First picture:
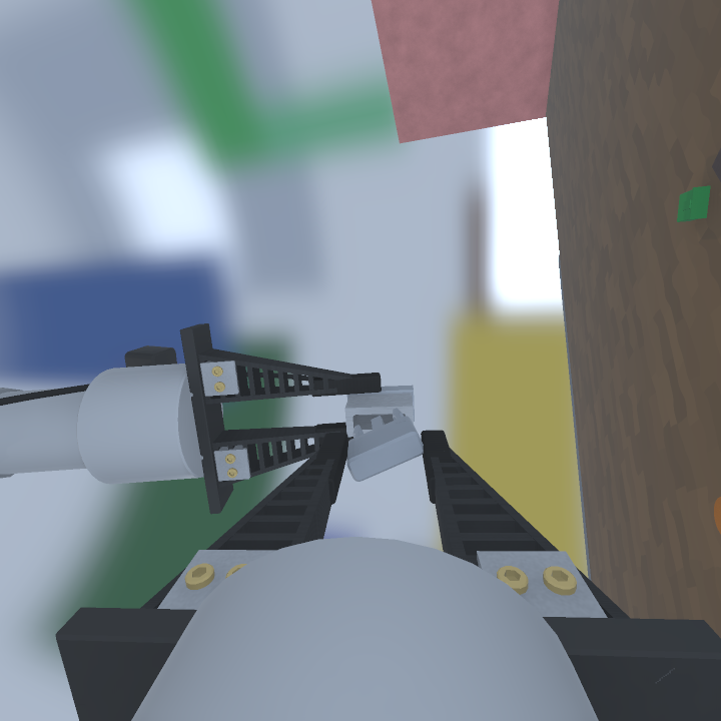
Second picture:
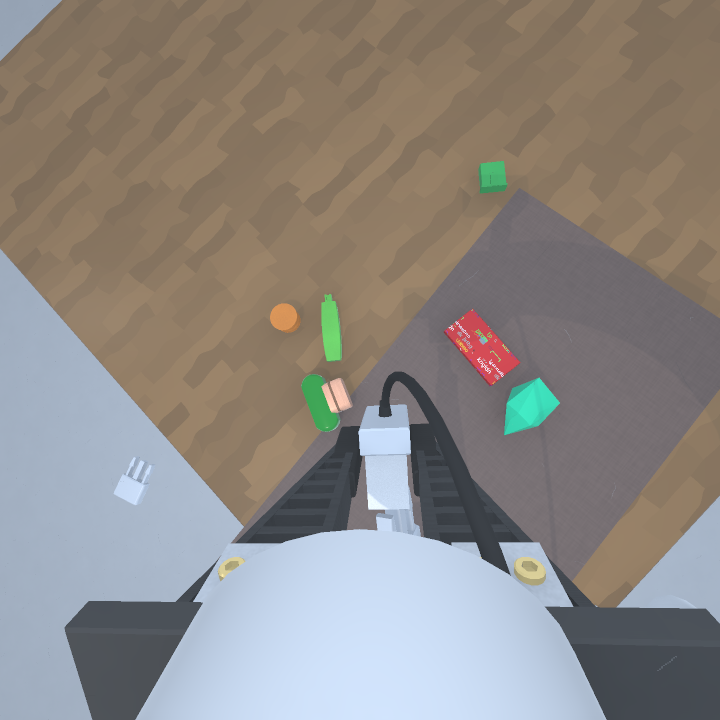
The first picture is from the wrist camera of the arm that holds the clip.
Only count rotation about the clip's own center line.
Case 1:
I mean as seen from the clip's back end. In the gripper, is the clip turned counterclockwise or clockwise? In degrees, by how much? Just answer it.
21° counterclockwise
